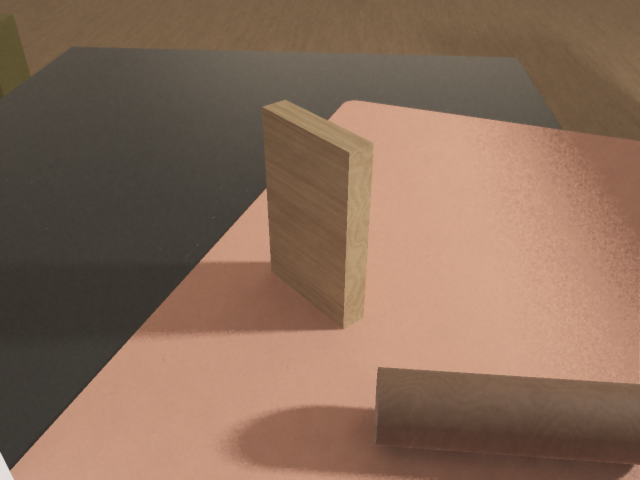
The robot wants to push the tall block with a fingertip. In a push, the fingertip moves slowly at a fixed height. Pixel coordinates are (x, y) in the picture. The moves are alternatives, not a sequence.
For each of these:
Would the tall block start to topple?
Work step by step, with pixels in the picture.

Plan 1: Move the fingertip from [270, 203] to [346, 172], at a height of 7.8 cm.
Center of mass: [314, 216]
The push is 7.8 cm up, and the edge of the base is 0.8 cm past the center of mass.
Tipping takes table friction over about 0.1, and most tables have more.
Answer: Yes

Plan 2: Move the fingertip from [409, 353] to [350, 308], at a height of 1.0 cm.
Center of mass: [314, 216]
The push is 1.0 cm up, and the edge of the base is 3.5 cm past the center of mass.
Tipping takes table friction over about 3.5, and most tables have less.
Answer: No
